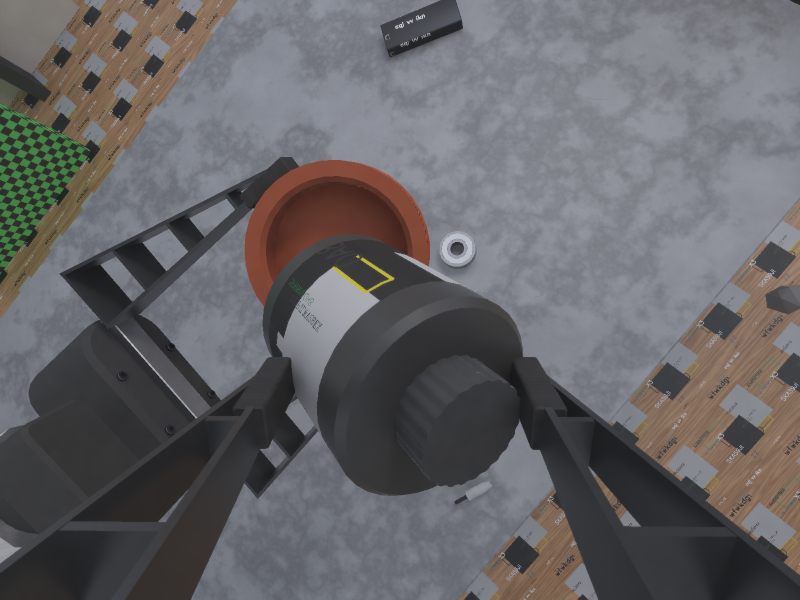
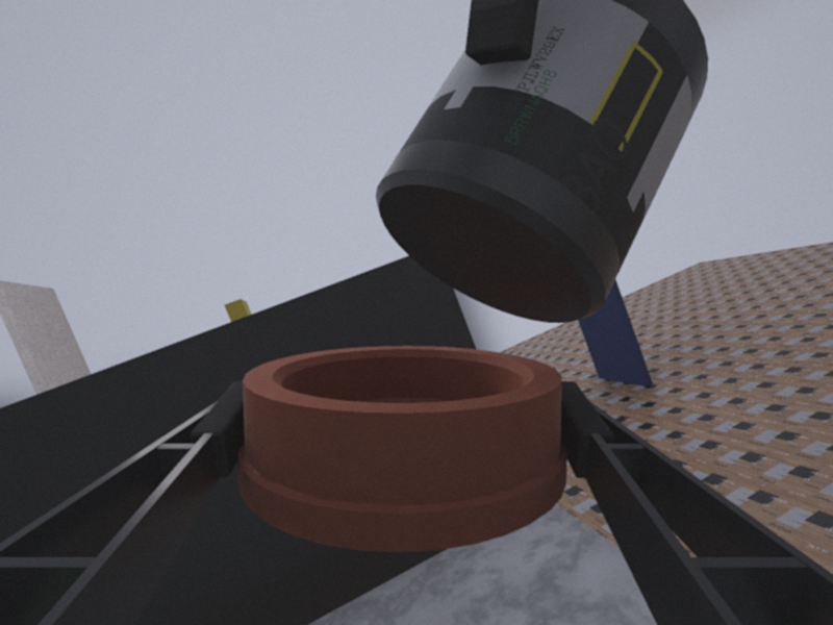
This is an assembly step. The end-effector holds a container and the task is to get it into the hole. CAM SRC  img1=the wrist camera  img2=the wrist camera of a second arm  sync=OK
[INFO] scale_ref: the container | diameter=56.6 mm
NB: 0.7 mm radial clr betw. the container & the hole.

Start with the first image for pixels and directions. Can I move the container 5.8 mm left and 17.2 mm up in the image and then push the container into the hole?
No. Tilt the container's back end 32° left and 12° up in the image, pivoting on its leading end. Then make that move, and guide it straight in.
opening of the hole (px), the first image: (335, 255)
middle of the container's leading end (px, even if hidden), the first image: (341, 310)
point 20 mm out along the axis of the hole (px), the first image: (326, 260)
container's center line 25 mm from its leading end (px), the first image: (374, 341)
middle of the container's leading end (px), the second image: (478, 262)
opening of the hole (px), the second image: (403, 368)
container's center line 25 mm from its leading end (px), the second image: (525, 177)
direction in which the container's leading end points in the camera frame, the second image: [-0.49, 0.84, -0.23]
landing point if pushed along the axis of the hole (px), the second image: (477, 373)
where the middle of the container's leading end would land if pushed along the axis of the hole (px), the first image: (351, 297)
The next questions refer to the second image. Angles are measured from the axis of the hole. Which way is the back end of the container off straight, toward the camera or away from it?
Away from the camera, by 21°.
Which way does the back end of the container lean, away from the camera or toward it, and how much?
Away from the camera, 21 degrees.
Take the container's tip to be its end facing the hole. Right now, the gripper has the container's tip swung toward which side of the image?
Left
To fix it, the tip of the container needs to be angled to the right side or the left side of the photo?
It needs to be angled to the right side.
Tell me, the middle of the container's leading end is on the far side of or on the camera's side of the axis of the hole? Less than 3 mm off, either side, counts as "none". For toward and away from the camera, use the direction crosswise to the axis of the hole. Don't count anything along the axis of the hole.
camera's side
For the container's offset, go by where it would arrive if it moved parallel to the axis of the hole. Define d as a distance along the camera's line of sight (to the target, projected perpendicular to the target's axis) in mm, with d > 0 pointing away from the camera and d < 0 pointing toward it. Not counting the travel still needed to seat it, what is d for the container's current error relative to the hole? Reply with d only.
-4.9
